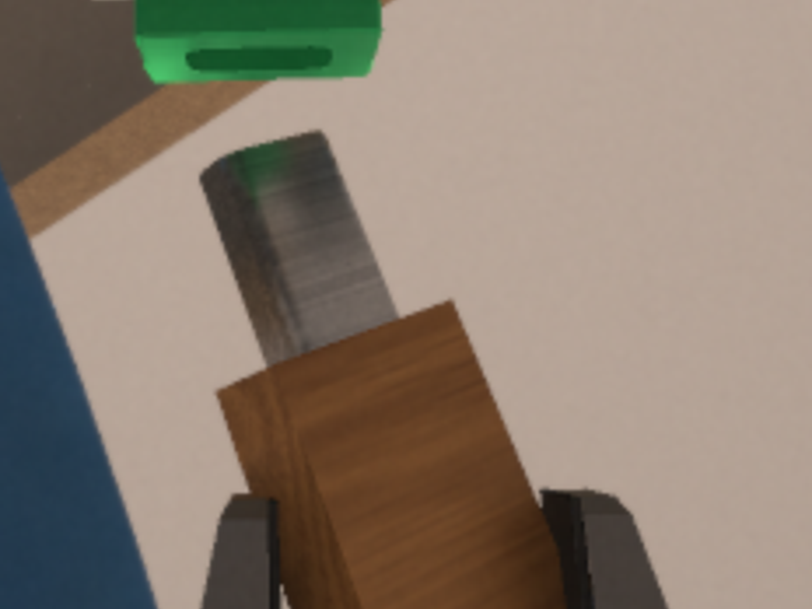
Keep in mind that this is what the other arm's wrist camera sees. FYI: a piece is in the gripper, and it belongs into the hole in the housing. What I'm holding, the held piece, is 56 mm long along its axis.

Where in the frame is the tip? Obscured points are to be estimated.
(261, 152)
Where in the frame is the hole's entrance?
(259, 59)
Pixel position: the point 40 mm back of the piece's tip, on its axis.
(399, 515)
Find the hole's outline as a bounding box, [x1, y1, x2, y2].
[183, 45, 333, 72]
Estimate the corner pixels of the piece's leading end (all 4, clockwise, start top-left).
(194, 177), (226, 152), (327, 127), (293, 152)
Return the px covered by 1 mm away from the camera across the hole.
2.5
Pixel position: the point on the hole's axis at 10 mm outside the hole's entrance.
(262, 155)
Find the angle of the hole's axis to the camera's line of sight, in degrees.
75 deg
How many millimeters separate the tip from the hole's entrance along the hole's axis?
6 mm
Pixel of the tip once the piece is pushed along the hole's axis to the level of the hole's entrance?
(259, 97)
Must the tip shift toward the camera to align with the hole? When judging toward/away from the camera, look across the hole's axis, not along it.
Yes
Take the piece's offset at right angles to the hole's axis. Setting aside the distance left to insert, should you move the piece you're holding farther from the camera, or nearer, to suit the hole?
Nearer
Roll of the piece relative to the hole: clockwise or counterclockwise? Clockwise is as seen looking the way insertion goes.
Clockwise
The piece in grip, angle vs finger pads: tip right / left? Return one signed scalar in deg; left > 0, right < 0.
19
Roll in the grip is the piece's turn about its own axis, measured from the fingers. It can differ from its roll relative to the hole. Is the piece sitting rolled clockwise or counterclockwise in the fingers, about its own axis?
Clockwise
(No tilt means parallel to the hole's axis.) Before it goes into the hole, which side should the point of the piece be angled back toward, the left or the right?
It should be angled back toward the right.
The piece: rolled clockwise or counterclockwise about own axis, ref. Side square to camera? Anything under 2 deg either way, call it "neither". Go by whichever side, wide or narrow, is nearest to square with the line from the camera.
Clockwise
